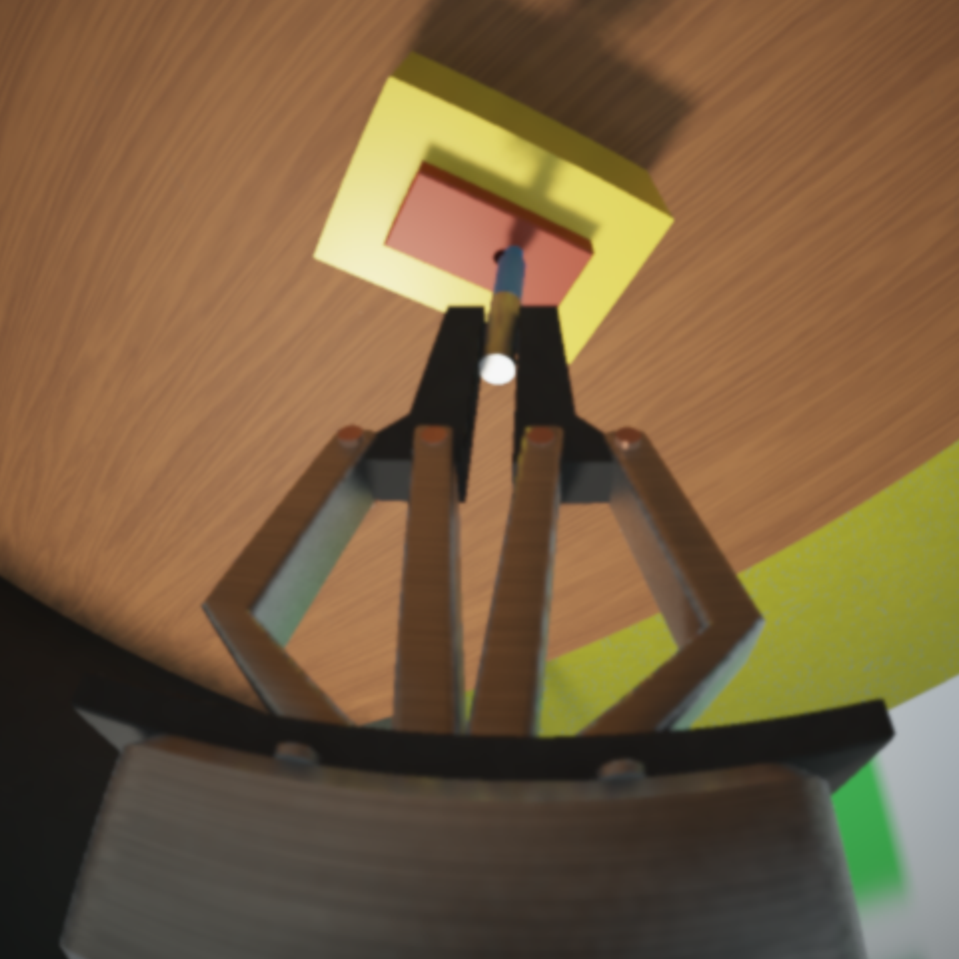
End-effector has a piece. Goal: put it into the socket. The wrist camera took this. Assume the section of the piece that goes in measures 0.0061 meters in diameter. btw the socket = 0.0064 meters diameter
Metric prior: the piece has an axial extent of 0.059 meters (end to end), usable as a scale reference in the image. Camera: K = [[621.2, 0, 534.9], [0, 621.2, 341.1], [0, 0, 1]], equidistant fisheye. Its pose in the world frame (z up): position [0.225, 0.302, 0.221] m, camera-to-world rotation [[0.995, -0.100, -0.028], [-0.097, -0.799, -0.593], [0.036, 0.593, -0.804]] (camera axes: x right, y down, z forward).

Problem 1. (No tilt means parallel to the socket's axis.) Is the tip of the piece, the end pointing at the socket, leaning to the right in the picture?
Yes
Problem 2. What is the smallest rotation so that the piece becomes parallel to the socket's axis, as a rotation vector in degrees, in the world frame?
[3, 4, 0]
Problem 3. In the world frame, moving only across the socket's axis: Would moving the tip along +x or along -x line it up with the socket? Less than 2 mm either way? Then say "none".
-x
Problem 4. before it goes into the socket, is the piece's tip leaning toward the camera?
no
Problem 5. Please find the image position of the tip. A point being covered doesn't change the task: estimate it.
[513, 253]
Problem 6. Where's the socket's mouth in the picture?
[503, 257]
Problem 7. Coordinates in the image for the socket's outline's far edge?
[503, 266]
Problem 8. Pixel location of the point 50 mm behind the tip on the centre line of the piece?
[499, 345]
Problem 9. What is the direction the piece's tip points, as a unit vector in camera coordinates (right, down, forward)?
[0.04, -0.55, 0.83]
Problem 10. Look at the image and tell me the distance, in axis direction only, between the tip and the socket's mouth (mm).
0.4 mm
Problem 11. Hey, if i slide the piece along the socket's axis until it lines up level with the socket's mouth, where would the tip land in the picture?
[513, 253]
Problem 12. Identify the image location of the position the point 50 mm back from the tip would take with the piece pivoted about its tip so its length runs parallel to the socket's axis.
[515, 354]
